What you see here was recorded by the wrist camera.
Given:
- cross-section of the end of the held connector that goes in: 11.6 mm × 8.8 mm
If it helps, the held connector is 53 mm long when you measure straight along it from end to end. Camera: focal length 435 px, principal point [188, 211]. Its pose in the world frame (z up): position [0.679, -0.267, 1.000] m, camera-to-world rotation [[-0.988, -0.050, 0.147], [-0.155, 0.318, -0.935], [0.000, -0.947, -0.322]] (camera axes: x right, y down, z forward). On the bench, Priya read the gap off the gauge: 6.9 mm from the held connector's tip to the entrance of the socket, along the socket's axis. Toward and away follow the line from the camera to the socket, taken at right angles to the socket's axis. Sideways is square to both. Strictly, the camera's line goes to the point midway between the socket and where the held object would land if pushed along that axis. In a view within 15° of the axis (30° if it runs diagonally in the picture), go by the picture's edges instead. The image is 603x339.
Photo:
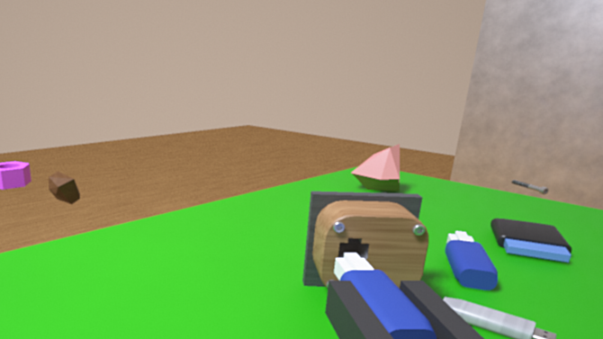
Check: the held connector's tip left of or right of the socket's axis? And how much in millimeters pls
4.7 mm left
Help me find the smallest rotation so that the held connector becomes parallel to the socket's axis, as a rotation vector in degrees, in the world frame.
[0, 0, -6]
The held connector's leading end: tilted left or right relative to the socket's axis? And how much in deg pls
5° left
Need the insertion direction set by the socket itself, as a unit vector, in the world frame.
[0.06, -1.00, 0.00]
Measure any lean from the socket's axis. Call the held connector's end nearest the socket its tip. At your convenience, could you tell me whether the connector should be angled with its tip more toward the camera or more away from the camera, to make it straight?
Away
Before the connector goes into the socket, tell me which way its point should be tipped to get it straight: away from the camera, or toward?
Away
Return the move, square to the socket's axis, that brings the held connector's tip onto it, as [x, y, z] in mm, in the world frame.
[-3.2, -0.2, 3.6]
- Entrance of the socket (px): [353, 250]
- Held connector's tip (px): [348, 265]
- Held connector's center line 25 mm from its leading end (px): [372, 295]
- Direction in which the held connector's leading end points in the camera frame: [0.00, -0.33, 0.95]
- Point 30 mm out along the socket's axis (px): [374, 284]
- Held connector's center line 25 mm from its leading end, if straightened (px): [365, 295]
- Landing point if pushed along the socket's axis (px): [344, 258]
